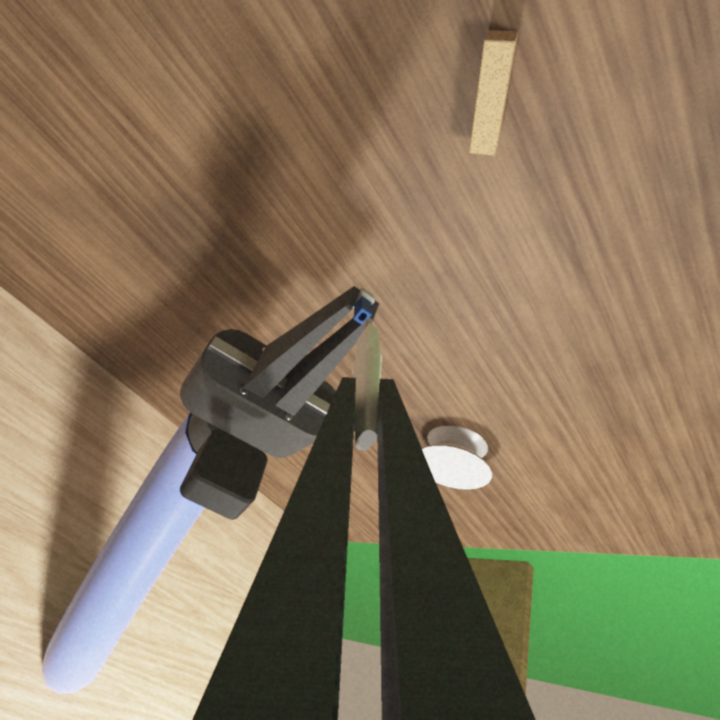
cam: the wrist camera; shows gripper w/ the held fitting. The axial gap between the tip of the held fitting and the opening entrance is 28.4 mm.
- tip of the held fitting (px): (367, 322)
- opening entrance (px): (362, 316)
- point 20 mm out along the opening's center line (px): (362, 336)
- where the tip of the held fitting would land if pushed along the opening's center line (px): (367, 296)
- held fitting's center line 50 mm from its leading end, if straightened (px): (368, 390)
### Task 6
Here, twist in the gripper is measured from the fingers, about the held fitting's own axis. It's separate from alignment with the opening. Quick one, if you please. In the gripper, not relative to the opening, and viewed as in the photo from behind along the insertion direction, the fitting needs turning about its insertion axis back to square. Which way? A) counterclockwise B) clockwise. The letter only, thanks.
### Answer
A
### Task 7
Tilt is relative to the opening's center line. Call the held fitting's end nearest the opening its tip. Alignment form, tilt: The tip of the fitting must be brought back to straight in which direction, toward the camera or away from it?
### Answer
The tip must be brought back 6° toward the camera.
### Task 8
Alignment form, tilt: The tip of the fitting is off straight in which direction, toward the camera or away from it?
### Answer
The tip is off straight by 6° away from the camera.
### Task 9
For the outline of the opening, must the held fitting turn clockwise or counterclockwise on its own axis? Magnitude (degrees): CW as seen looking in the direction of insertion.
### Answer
Can't tell exactly from this view: probably between 20° clockwise and 11° counterclockwise. I'd look again from closer, or from another side.
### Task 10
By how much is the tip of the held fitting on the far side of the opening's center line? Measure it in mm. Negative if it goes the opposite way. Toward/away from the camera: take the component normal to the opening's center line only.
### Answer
-10
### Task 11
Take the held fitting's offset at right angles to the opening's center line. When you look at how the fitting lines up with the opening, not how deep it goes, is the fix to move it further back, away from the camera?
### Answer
Yes
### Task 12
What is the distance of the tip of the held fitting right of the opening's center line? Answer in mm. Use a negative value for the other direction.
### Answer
2
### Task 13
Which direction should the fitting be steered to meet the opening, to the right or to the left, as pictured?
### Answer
It should be steered to the left.
